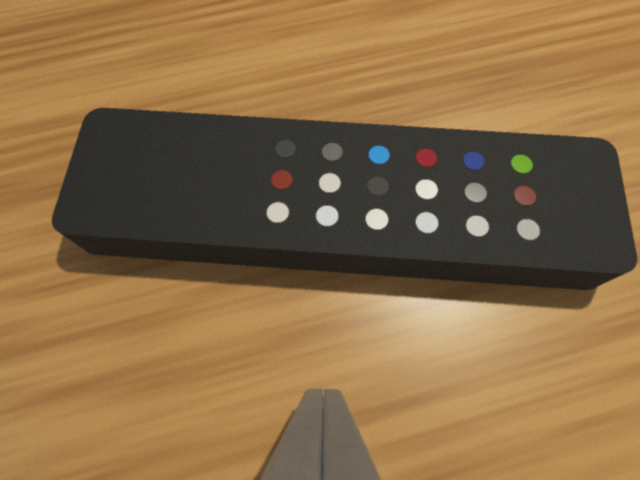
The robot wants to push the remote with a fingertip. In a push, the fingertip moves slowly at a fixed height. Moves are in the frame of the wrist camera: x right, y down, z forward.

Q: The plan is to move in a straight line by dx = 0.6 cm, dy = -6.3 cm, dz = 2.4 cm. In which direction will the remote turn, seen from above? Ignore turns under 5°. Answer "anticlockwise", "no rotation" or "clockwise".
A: no rotation

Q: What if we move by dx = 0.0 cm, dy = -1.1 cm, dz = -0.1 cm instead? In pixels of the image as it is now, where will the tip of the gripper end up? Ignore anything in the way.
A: (323, 357)

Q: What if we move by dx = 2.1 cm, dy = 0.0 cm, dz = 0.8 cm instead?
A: (390, 384)

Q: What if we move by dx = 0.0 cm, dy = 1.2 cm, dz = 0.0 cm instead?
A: (323, 434)
